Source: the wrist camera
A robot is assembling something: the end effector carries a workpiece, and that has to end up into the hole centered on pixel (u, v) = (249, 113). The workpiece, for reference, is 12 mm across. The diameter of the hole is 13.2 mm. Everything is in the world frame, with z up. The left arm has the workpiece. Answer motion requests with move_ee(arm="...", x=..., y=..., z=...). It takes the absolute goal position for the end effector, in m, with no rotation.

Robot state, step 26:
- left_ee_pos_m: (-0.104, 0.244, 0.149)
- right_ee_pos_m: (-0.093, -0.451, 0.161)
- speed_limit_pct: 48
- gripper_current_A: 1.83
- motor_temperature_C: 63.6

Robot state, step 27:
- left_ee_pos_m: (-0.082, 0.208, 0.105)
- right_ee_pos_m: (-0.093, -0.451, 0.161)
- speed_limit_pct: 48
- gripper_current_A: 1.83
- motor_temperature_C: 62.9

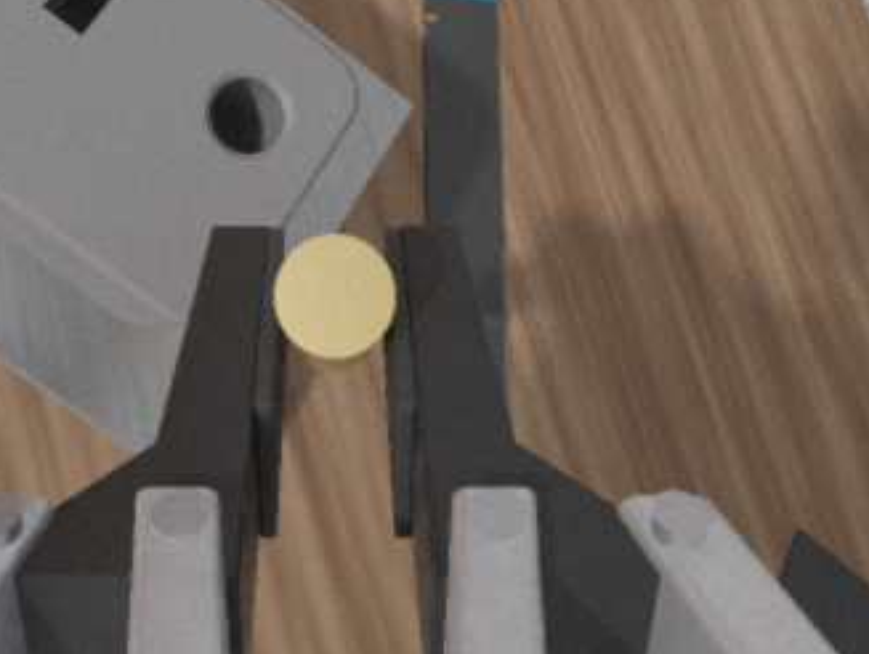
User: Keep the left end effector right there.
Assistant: move_ee(arm="left", x=-0.082, y=0.208, z=0.105)
